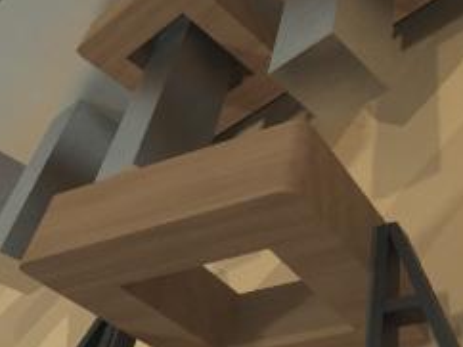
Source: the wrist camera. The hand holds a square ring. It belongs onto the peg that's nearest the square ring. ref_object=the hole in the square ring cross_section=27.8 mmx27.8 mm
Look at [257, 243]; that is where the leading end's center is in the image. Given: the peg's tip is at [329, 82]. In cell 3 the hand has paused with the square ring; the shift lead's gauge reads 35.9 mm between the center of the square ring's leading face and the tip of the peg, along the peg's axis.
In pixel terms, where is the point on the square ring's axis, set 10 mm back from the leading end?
[247, 291]

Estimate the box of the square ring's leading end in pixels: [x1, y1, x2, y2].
[46, 114, 432, 325]

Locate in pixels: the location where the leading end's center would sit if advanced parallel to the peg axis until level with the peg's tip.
[286, 108]

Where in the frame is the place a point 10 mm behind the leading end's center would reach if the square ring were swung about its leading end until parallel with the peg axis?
[247, 291]

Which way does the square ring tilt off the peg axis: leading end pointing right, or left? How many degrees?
0°

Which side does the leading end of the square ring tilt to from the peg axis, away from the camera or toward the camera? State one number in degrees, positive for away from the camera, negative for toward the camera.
0

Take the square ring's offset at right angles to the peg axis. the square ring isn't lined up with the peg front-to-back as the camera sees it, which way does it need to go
forward, toward the camera

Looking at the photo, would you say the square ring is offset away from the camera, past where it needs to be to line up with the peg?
Yes

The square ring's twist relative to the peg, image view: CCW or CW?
CW

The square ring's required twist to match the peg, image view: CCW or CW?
CCW
